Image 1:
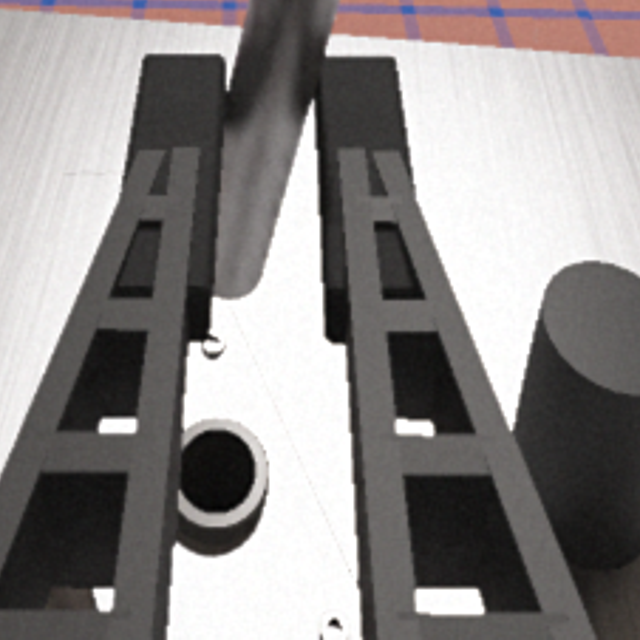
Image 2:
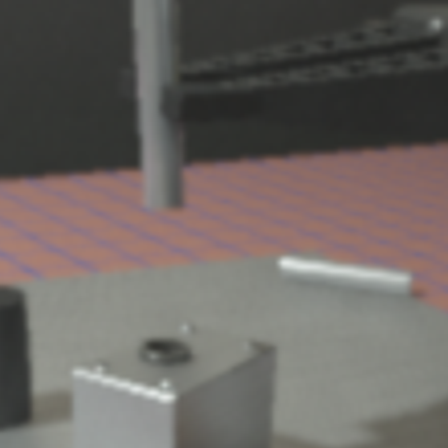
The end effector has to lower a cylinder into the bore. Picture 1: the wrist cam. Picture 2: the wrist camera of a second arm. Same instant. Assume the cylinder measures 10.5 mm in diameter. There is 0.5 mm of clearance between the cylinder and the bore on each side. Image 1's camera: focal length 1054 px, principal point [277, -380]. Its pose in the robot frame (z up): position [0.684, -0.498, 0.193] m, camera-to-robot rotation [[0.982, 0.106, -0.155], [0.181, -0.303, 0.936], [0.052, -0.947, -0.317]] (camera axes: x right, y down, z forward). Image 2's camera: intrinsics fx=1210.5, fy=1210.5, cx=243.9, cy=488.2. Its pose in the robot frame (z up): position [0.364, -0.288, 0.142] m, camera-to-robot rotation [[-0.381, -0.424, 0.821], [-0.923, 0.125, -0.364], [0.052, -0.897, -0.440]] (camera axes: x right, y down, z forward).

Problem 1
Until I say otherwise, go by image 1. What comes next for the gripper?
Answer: Tilt the cylinder's upper end 9° to the left, pivoting on its bottom. Shift the cylinder 0.8 mm nearer to the camera. Then guide it straight in.
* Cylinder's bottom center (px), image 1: [225, 263]
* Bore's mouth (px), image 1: [216, 470]
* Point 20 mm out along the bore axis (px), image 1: [221, 369]
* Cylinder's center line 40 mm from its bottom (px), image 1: [289, 20]
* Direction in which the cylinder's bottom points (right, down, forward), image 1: [-0.21, 0.93, 0.31]
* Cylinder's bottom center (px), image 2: [165, 208]
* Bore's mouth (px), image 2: [164, 346]
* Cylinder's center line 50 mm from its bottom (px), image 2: [155, 3]
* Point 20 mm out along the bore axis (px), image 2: [166, 276]
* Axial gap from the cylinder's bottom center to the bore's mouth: 38.3 mm
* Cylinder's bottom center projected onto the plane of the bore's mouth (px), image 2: [162, 346]
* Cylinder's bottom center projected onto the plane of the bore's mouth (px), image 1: [215, 463]

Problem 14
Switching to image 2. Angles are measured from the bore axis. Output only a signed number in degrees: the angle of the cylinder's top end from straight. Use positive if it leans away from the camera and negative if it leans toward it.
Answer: 8

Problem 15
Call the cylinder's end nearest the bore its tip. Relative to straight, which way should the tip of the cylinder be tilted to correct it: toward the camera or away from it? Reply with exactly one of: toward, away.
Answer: away
